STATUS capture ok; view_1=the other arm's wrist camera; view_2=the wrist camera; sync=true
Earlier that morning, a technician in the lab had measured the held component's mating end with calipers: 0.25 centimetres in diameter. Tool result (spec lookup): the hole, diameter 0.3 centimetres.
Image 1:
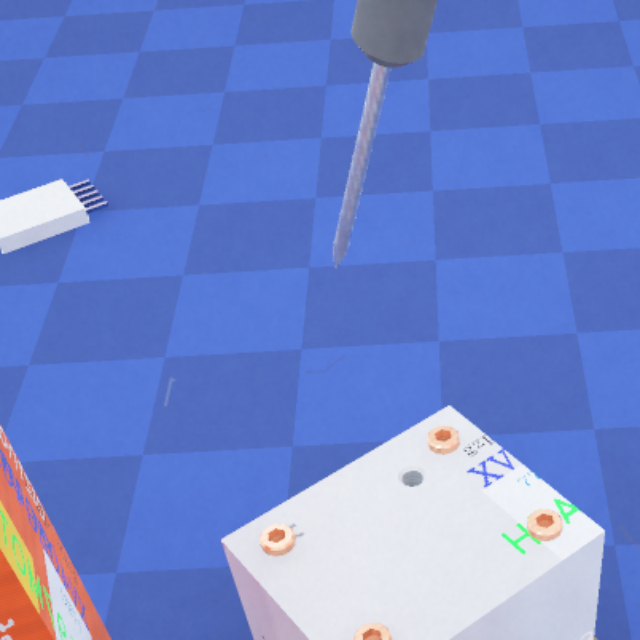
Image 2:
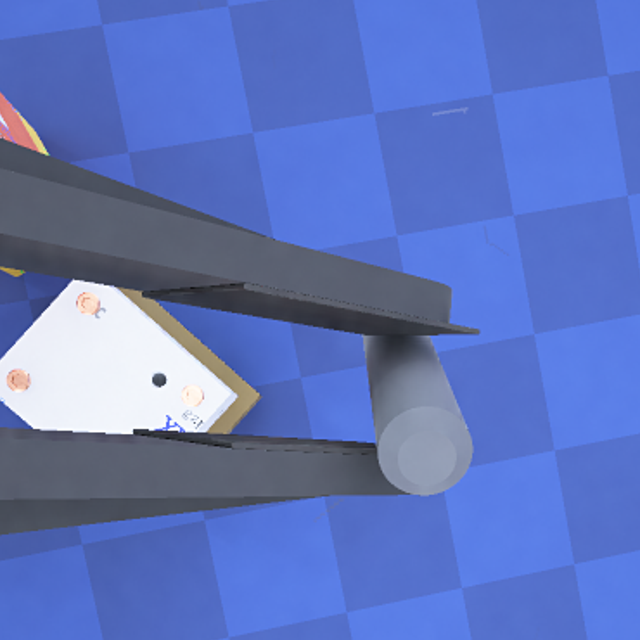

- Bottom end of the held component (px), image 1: (335, 267)
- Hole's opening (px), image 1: (412, 476)
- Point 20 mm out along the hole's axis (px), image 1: (400, 362)
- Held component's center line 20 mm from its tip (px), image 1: (358, 168)
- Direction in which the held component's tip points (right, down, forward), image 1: [-0.26, 0.55, 0.80]
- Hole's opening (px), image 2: (158, 379)
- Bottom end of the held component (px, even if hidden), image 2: (379, 278)
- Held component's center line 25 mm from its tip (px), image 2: (386, 303)
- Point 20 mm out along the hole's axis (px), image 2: (144, 376)
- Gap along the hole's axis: 0.2 mm
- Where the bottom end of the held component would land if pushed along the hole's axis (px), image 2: (379, 278)
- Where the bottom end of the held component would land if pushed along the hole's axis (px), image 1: (336, 268)
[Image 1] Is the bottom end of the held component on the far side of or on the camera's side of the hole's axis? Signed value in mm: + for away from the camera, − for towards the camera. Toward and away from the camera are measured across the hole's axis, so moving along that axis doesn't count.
50.1
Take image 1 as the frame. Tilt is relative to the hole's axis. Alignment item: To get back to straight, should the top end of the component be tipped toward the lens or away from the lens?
The top end should be tipped 8° away from the lens.
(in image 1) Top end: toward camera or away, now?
toward
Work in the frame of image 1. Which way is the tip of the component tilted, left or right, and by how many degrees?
Left, 17 degrees
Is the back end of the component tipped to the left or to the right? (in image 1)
right
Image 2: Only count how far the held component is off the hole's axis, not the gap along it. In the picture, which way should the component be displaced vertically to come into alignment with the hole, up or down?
Down
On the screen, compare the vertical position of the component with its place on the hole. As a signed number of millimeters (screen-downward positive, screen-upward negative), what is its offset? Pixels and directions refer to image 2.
-21.4 mm
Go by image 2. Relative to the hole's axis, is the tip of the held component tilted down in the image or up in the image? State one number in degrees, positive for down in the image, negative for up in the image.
-19
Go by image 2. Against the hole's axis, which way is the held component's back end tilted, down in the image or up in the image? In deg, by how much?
19° down
